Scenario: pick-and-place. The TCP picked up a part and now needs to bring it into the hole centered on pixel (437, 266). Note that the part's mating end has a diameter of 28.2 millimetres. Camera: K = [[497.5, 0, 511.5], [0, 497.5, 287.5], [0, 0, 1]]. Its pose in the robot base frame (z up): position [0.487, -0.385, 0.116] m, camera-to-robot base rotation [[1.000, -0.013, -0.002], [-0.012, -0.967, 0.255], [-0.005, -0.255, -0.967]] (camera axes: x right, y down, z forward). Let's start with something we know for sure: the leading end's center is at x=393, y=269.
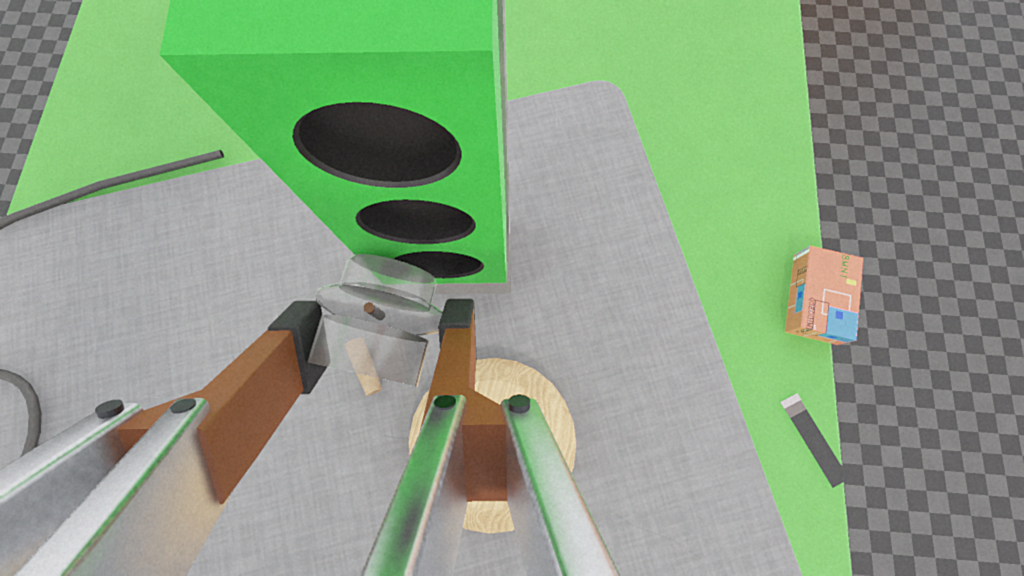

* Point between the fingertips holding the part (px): x=387, y=331
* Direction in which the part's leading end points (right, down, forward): [0.21, -0.95, 0.23]
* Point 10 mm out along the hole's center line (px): x=437, y=295
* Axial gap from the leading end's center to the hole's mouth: 3.2 mm
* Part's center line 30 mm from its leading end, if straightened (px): x=388, y=365
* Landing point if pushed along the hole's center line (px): x=394, y=259
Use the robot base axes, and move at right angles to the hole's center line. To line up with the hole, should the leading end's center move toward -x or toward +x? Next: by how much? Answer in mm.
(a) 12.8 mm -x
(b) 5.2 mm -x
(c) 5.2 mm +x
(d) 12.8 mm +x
d
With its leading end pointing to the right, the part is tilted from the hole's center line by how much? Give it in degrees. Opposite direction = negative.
+12
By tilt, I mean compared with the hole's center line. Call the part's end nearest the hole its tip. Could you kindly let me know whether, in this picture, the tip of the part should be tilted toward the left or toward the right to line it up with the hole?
The tip should be tilted toward the left.
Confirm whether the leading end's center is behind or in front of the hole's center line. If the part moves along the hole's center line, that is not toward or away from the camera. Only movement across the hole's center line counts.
In front
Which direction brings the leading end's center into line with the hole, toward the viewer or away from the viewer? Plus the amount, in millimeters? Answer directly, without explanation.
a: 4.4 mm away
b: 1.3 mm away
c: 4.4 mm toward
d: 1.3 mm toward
a
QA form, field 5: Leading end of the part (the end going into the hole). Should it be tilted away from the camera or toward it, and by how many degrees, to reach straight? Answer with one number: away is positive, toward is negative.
4°
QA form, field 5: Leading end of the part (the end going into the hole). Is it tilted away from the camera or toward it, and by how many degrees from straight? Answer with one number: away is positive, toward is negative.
-4°
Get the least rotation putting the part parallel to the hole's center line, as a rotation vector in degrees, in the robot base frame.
[-1, 0, 13]
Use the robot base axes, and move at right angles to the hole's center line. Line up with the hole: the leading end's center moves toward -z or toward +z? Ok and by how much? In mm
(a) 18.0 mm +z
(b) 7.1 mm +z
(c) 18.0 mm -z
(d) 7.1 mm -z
d
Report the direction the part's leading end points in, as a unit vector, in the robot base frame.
[0.22, 0.97, 0.02]
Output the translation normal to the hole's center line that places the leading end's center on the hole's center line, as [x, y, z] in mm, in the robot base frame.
[12.8, 0.0, -7.1]
